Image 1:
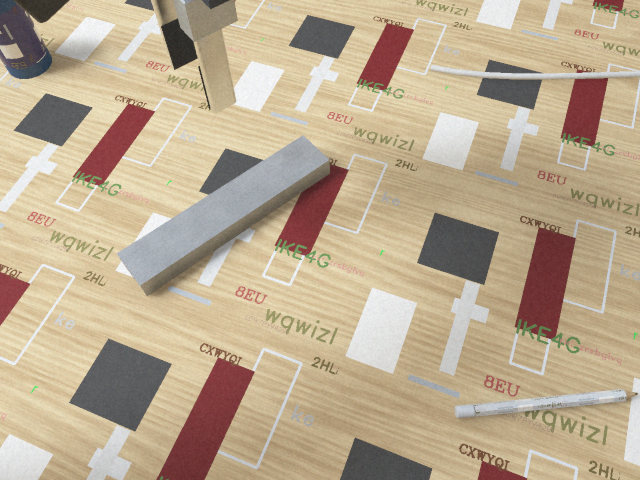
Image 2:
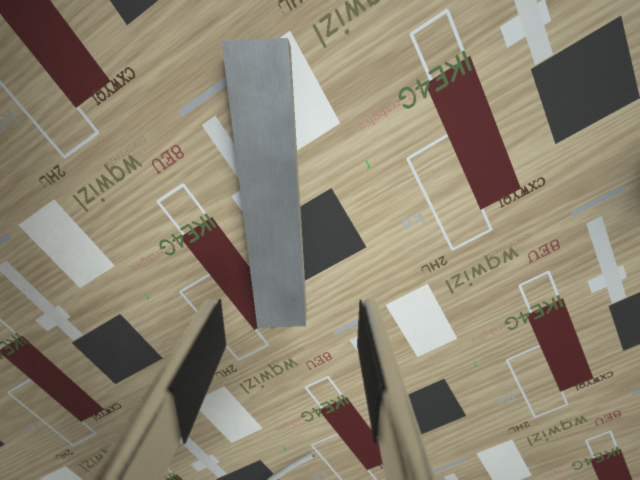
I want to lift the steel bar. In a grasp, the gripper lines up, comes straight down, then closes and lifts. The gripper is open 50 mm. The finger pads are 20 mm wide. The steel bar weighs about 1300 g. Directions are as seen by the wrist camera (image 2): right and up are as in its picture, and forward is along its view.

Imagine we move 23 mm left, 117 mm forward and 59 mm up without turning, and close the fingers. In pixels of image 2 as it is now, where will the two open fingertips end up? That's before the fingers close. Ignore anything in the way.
[240, 202] and [307, 202]

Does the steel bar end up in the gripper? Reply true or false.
true
